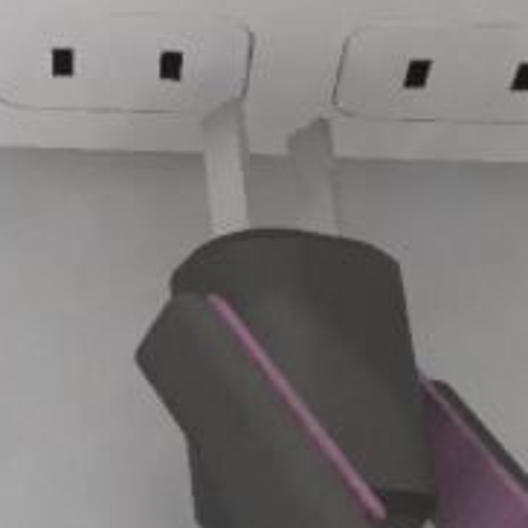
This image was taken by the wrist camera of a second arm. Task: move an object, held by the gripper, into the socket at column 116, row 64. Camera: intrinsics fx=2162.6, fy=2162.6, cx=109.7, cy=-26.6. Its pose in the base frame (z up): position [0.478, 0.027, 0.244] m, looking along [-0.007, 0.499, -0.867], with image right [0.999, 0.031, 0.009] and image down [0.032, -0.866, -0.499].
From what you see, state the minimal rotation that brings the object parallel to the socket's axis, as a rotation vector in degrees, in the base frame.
[-1, 0, -7]

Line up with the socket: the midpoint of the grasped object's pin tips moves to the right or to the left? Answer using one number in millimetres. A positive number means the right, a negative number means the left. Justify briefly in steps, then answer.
Tip at (264, 116), socket at (116, 64)
Gap along the axis ≈ 5.7 mm
Pushed straight in, it lands at (264, 73)
Its miss has a component of 147.7 px to the right
Scale that way ≈ 8.49 px/mm
Offset = 147.7 / 8.49 = 17.4 mm
Final answer: -17.4

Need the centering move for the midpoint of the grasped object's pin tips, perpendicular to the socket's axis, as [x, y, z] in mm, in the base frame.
[-17.4, 0.0, 1.2]

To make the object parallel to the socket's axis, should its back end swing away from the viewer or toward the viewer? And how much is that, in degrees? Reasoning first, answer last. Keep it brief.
If it were straight, the object would be seen about 64° from end-on
It's seen about 65° from end-on
Its back end leans 65 - 64 = 1° away from the viewer, so its tip points toward the viewer
Final answer: Toward, 1°

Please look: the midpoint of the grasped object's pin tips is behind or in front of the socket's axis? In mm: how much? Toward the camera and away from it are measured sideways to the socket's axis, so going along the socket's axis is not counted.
Behind, 1.8 mm

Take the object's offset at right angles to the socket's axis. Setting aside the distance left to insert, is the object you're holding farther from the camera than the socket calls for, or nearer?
Farther

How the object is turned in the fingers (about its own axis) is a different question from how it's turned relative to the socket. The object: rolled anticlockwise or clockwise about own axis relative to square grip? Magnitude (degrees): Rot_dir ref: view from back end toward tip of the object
Anticlockwise, 7°

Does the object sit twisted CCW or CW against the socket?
It sits twisted 33° CW.

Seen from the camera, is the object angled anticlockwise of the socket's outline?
No

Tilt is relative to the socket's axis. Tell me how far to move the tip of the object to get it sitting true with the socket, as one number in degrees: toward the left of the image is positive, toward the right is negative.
-7°

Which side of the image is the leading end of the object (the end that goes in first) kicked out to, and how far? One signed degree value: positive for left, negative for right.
7°

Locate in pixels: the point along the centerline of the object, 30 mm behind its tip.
(297, 363)

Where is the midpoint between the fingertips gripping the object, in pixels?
(292, 365)

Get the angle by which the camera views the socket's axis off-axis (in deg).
62°
